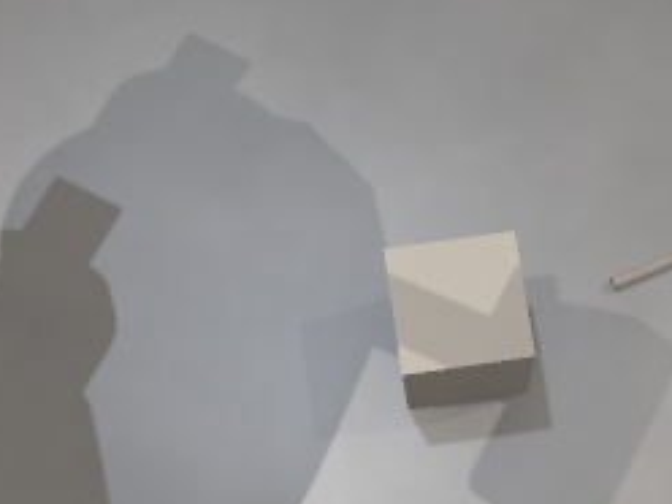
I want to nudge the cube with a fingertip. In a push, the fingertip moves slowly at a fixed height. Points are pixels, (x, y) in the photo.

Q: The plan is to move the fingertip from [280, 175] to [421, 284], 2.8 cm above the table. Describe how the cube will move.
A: It slides along with almost no turn.
